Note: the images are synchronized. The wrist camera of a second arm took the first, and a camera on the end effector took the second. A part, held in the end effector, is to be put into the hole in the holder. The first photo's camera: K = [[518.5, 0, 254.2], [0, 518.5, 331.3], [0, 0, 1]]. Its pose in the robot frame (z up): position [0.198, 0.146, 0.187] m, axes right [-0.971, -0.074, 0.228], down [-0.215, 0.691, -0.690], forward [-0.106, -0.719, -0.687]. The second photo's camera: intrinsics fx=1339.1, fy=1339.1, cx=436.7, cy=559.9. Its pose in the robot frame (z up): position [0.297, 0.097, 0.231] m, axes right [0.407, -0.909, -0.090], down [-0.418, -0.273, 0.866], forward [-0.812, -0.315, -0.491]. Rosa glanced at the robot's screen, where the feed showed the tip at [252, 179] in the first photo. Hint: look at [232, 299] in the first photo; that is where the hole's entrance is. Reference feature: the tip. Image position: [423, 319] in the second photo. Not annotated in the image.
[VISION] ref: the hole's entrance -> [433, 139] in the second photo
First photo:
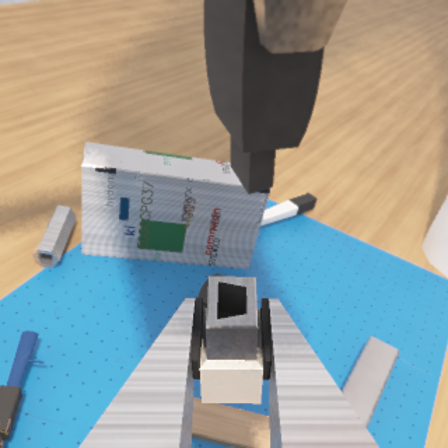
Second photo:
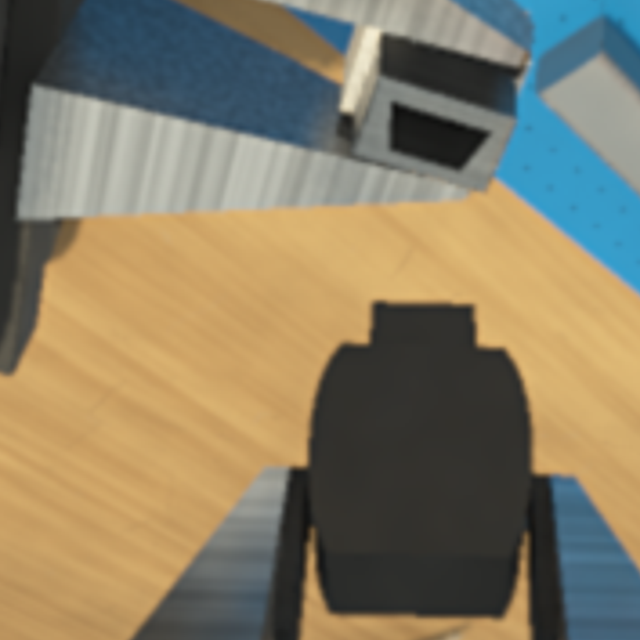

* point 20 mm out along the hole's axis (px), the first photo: [232, 217]
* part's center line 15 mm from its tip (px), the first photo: [256, 89]
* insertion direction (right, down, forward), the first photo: [-0.04, 0.72, 0.69]
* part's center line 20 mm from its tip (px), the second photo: [420, 462]
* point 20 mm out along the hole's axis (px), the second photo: [431, 248]
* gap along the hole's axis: 28 mm
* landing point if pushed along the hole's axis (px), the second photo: [427, 164]
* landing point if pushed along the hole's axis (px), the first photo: [247, 299]
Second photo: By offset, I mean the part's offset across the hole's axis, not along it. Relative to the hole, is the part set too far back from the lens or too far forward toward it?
Too far back from the lens, 3 mm.
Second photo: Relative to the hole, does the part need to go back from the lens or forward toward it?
Forward toward the lens, 3 mm.
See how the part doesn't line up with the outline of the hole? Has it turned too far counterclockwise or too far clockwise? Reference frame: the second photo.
counterclockwise
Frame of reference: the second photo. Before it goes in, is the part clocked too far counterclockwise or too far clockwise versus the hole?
counterclockwise
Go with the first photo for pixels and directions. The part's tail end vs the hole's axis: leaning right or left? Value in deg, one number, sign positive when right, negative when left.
1
